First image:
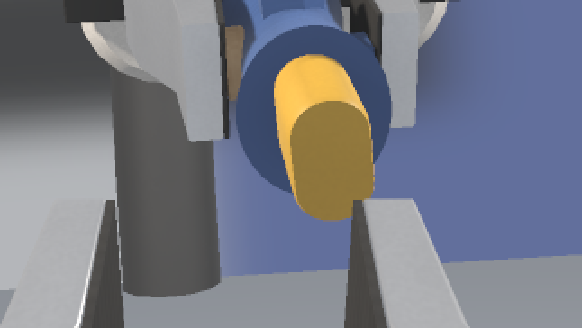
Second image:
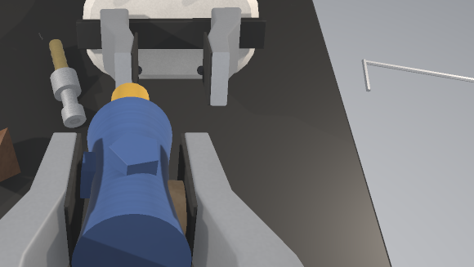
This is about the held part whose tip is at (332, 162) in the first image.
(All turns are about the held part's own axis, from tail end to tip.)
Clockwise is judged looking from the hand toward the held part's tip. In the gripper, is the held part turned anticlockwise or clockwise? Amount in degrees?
Clockwise, 4.6 degrees

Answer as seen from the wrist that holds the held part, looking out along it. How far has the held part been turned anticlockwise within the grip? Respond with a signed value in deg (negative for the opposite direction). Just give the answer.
-4.6

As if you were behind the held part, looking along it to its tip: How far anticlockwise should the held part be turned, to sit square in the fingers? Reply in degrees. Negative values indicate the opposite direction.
4.6

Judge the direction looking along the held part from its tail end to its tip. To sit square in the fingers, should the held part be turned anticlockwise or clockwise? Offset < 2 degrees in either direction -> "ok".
Anticlockwise
